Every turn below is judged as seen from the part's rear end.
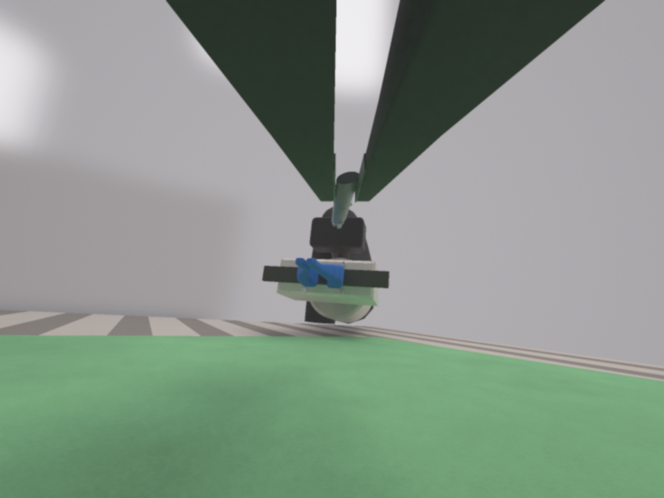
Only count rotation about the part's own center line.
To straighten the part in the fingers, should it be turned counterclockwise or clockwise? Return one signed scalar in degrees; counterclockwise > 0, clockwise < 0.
-15.7
